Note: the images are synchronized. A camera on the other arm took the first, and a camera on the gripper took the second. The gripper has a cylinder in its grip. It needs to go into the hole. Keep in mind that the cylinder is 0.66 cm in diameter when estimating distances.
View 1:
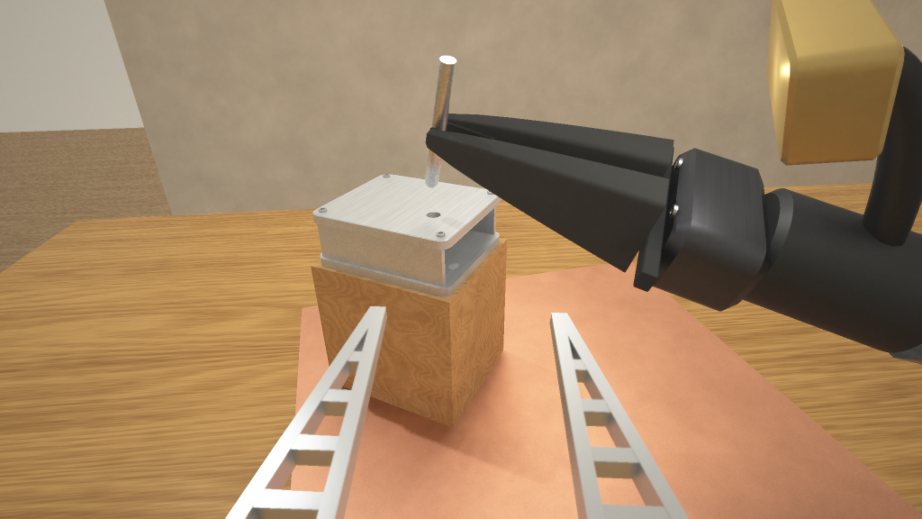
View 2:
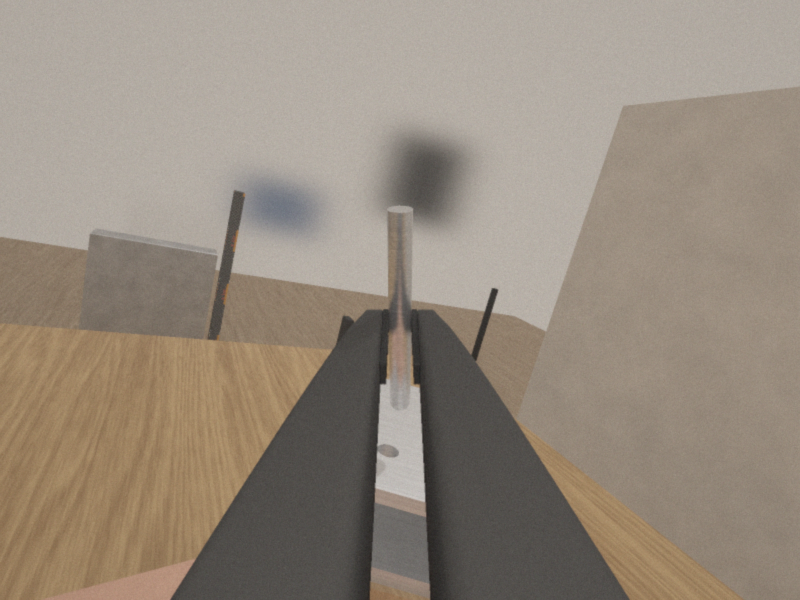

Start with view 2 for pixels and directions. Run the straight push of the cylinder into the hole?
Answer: No. Tilt the cylinder's upper end 12 deg right and 18 deg to the far side, pivoting on its tip. Move the cylinder 0.8 mm to the near side. Then guide it straight in.
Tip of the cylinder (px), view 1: (430, 186)
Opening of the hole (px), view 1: (433, 214)
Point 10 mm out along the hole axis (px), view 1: (432, 196)
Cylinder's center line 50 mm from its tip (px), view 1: (443, 94)
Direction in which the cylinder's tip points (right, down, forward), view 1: [-0.15, 0.67, 0.73]
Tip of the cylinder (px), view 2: (400, 408)
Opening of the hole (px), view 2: (388, 450)
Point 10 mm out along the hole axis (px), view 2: (395, 423)
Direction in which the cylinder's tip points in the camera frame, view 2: [0.00, 0.89, 0.46]
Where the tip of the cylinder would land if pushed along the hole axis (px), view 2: (388, 449)
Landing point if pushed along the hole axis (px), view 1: (432, 214)
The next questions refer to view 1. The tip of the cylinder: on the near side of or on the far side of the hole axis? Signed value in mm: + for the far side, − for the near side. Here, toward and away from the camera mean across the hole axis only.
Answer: +0.4
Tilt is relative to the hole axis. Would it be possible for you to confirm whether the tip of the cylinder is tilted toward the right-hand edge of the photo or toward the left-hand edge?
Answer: It is tilted toward the left-hand edge.
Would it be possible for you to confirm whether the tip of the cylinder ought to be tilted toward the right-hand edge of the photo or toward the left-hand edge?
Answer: It ought to be tilted toward the right-hand edge.
